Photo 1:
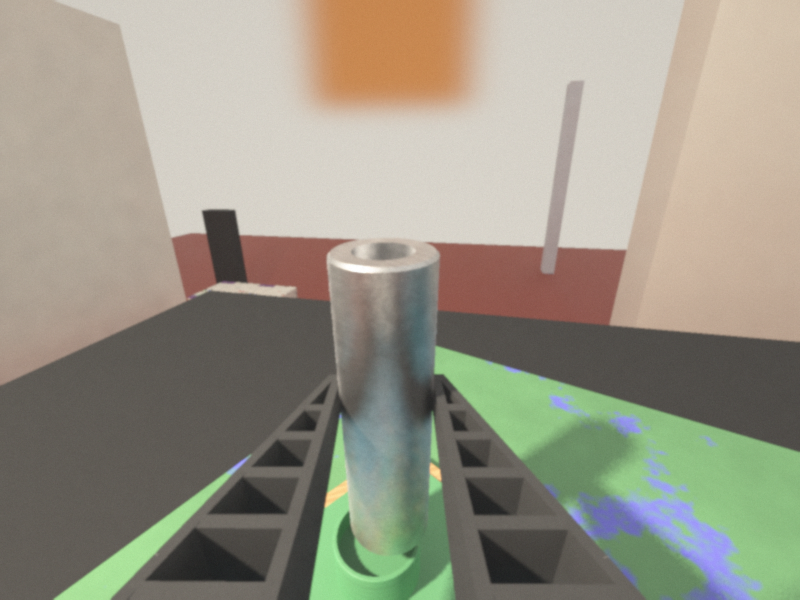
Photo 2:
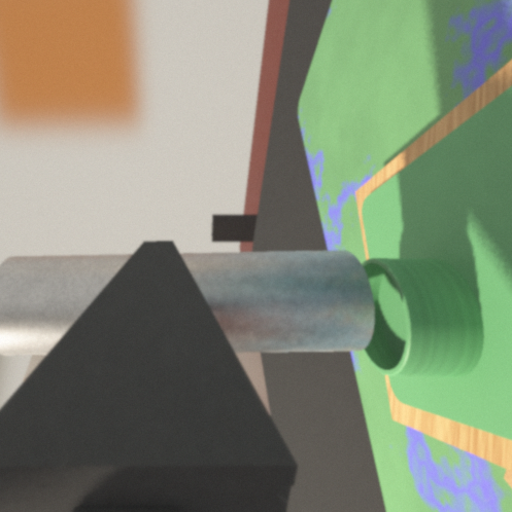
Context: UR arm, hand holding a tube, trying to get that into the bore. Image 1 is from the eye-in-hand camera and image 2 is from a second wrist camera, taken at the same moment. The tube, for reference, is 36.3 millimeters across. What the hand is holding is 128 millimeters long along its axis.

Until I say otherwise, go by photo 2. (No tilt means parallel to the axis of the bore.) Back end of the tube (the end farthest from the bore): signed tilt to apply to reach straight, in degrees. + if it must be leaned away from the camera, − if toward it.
2°

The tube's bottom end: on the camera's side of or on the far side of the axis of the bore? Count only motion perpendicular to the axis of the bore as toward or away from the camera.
Camera's side

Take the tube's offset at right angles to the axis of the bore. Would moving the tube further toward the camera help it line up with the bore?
No

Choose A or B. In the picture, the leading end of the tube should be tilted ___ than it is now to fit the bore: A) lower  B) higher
A

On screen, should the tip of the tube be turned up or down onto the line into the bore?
down

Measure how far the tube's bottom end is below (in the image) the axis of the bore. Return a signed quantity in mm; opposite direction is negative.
-5.4

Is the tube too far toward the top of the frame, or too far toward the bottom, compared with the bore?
Too far toward the top
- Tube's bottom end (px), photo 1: (389, 515)
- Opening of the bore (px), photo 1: (376, 533)
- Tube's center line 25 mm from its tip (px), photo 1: (388, 477)
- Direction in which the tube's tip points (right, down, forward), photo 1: [0.02, 0.91, 0.41]
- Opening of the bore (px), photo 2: (375, 314)
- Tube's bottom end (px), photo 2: (347, 299)
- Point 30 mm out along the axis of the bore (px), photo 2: (294, 313)
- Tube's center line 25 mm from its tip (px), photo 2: (280, 300)
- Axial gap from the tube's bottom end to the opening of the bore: 10.8 mm
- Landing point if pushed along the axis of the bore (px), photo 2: (377, 299)
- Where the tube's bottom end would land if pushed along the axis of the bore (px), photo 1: (389, 531)

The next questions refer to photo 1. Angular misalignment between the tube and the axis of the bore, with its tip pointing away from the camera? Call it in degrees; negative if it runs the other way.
3

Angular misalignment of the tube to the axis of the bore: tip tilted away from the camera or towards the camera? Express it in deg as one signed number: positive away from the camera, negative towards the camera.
3

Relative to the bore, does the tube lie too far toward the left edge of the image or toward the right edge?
It lies too far toward the right edge.
